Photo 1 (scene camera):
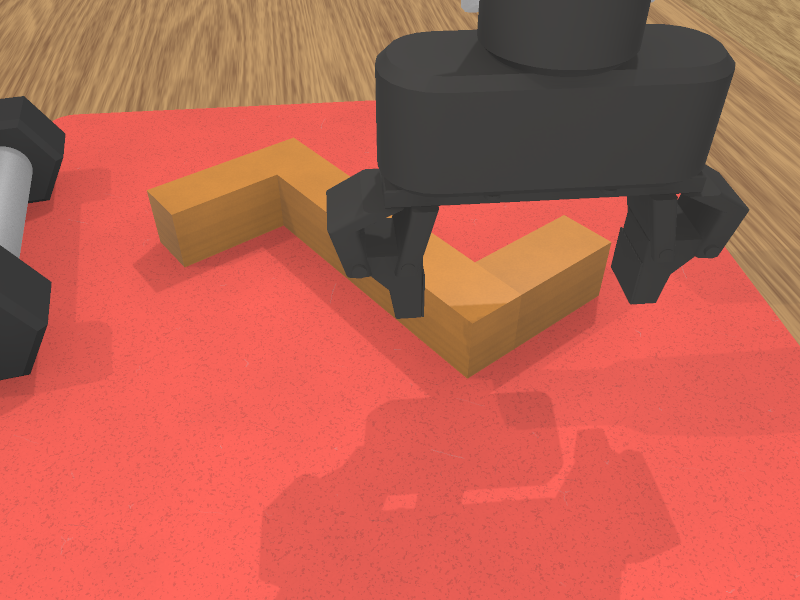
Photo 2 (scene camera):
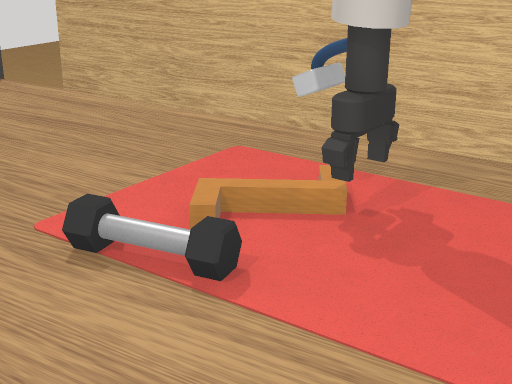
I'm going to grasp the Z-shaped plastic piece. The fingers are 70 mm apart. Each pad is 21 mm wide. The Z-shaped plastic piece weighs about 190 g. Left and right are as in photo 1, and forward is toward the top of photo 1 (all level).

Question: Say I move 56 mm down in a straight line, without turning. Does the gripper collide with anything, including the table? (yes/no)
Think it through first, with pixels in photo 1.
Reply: Path of the gripper's tip: (521, 291) to (505, 399)
Height above the table: 50 mm to -6 mm
After 50 mm, a finger hits the table at (603, 403).
Answer: yes
